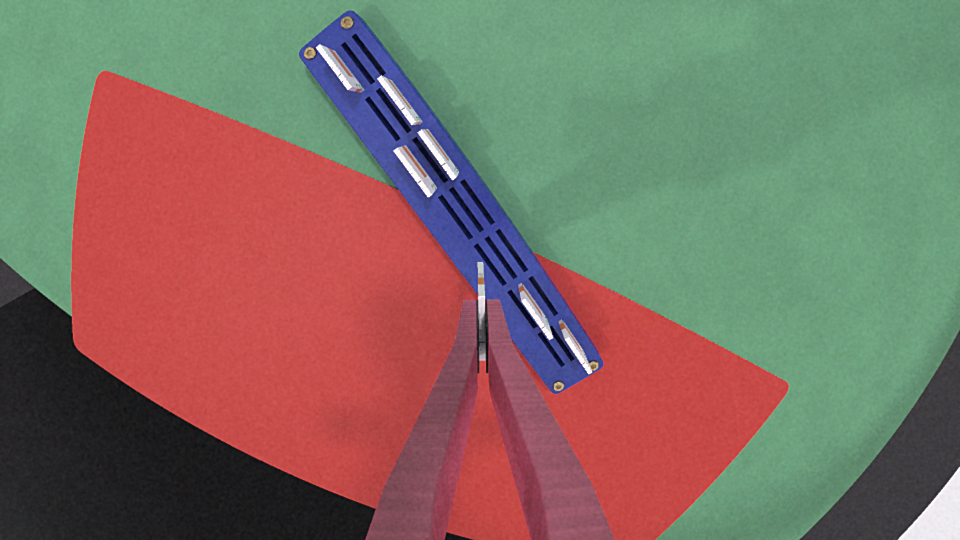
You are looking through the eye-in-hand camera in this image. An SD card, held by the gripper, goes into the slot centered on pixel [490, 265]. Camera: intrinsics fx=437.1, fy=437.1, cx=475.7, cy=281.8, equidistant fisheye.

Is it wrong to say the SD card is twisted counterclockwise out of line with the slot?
Yes

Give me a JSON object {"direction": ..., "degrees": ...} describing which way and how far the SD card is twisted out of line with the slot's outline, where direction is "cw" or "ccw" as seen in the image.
{"direction": "cw", "degrees": 34.1}

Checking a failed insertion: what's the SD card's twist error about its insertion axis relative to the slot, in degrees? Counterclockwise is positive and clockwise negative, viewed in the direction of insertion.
-34.1°

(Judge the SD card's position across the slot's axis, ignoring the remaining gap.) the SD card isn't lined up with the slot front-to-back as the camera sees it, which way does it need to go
back, away from the camera

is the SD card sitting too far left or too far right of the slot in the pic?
too far left

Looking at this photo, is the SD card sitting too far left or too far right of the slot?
It's sitting too far left.

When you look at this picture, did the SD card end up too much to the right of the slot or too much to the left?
left

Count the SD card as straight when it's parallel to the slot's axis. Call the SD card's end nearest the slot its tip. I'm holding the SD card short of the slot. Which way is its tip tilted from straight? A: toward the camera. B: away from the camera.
A

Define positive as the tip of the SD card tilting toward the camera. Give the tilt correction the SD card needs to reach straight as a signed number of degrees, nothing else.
-1.8

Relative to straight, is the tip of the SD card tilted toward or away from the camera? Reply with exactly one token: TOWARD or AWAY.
TOWARD
